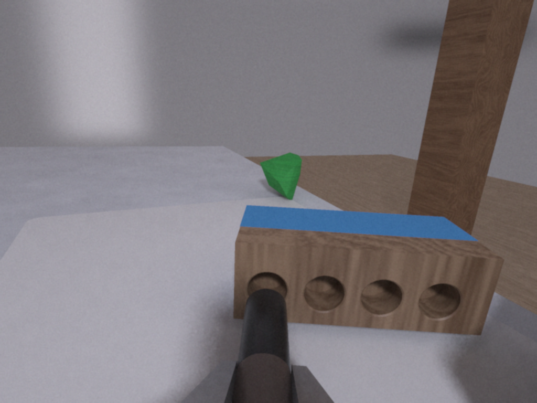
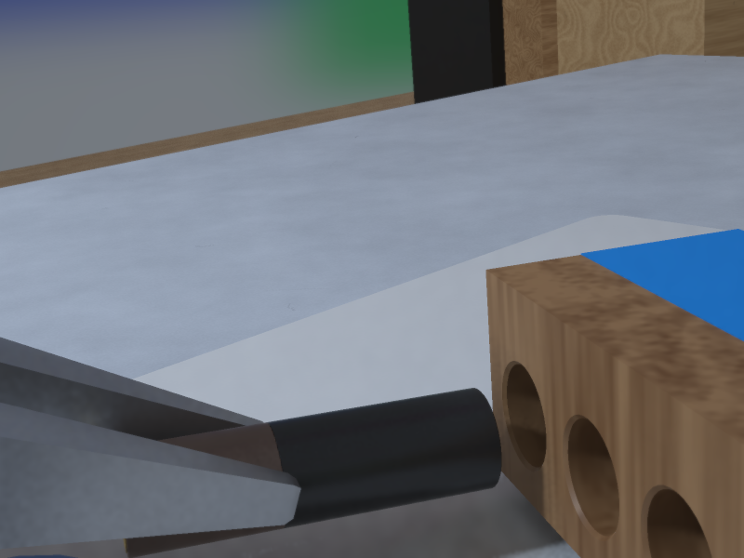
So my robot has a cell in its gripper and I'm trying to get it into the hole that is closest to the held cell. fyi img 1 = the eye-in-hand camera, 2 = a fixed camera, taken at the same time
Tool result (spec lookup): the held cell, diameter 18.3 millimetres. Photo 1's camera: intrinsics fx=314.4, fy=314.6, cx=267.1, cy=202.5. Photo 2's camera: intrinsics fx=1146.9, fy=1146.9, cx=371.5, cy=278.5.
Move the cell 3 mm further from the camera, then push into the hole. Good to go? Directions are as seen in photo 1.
No. That move goes the wrong way. Move the cell 3 mm nearer to the camera. Then guide it straight in.
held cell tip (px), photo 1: (266, 306)
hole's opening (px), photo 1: (267, 290)
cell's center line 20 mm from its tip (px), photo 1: (264, 336)
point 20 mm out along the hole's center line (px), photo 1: (265, 318)
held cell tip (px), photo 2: (483, 437)
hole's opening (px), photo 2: (523, 416)
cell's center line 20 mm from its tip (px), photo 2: (377, 456)
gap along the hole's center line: 8 mm
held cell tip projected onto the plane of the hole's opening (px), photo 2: (523, 429)
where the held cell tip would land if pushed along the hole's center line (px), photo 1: (266, 295)
